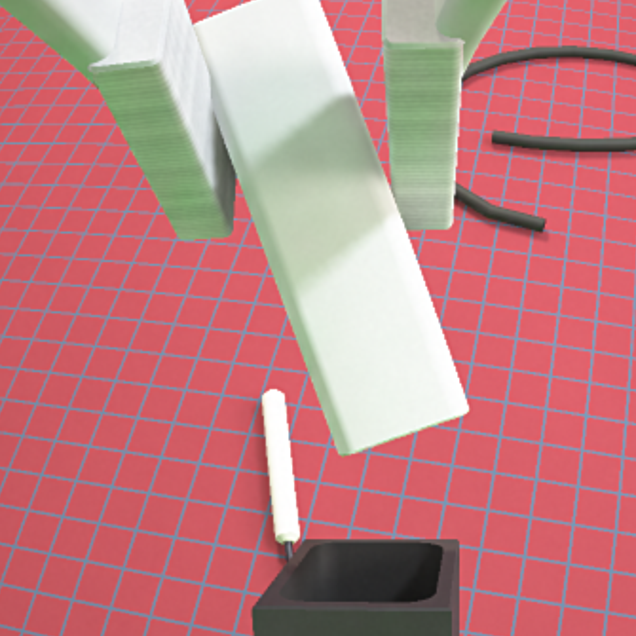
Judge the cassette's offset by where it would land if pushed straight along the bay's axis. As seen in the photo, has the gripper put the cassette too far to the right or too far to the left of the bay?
It has put it too far to the right.
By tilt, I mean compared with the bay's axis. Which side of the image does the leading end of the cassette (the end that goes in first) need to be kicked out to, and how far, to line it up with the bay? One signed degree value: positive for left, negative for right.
18°
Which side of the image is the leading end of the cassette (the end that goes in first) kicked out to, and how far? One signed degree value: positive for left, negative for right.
-18°
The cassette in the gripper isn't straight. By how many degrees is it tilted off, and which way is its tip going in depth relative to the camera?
2°, tip toward the camera
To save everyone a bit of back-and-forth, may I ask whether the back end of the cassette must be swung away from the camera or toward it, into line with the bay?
Toward
